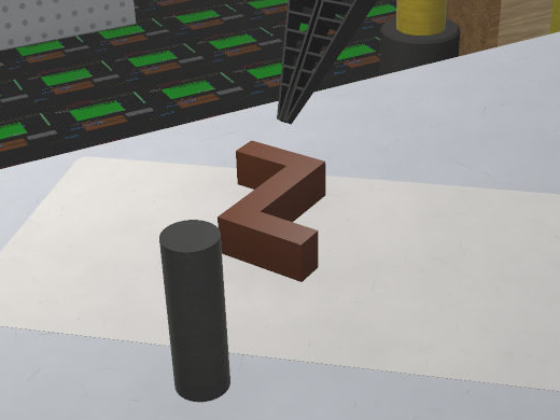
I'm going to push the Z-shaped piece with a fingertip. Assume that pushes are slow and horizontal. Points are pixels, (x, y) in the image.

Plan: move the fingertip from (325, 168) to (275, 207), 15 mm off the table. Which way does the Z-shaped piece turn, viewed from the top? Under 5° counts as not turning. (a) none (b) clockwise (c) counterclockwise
a
